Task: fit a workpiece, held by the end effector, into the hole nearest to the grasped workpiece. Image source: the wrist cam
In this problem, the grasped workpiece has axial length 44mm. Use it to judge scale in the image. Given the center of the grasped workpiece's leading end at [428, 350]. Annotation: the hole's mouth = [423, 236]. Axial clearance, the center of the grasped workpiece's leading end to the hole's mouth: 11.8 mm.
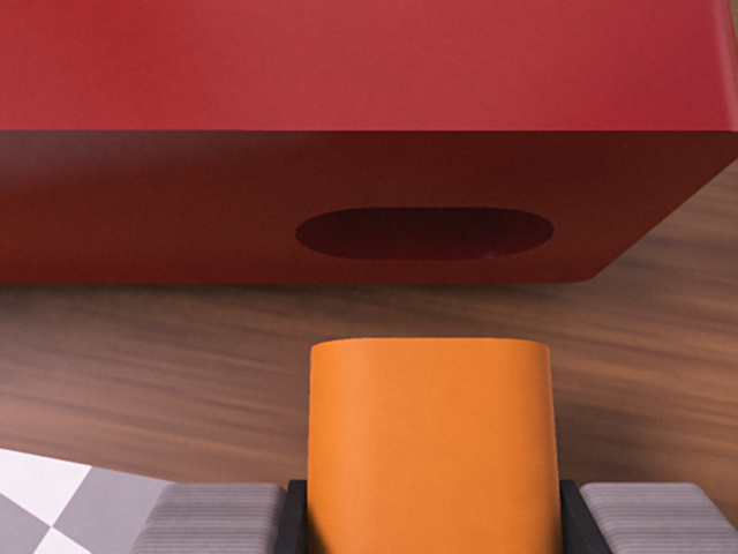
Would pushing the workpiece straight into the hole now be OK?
Yes. It's lined up and straight, so slide it straight in.
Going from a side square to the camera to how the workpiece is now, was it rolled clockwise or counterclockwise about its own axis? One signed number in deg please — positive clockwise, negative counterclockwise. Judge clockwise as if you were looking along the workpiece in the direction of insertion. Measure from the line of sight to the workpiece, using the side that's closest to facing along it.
+5.0
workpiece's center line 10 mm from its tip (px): [431, 455]
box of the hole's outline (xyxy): [295, 207, 553, 260]
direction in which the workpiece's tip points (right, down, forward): [0.00, -0.96, 0.28]
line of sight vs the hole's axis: 71.3°
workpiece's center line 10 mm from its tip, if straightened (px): [431, 455]
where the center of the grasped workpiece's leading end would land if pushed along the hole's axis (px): [426, 237]
